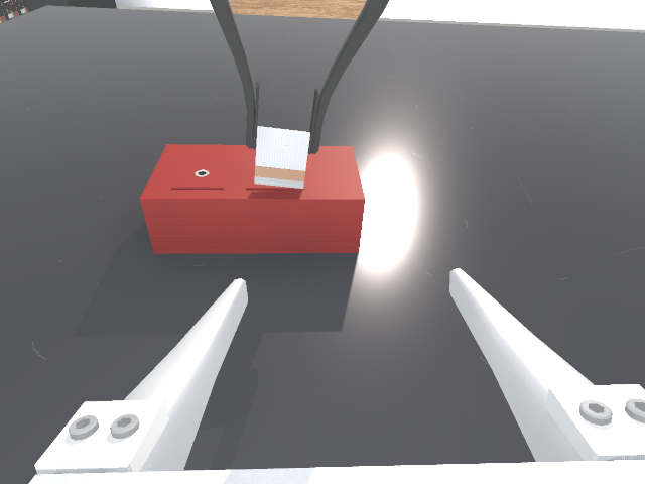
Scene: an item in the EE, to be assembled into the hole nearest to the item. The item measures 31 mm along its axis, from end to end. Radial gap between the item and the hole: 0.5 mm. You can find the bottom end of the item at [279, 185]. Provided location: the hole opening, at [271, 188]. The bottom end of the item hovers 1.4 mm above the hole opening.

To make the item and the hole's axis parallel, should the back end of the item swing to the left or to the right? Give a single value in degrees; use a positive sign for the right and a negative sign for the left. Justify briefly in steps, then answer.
Lower end at [279, 185]
30 mm back along its center line: [284, 130]
If it were straight, that would be at [277, 130]
The difference has a component of 6.5 px to the right
At about 2.16 px/mm, that's 6.5 / 2.16 = 3.0 mm
Its back end leans asin(3.0 / 30) = 6° that way, so its lower end points to the left
So: -6
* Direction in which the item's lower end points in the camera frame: [-0.14, 0.78, 0.61]
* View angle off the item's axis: 59°
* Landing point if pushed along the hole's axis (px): [279, 188]
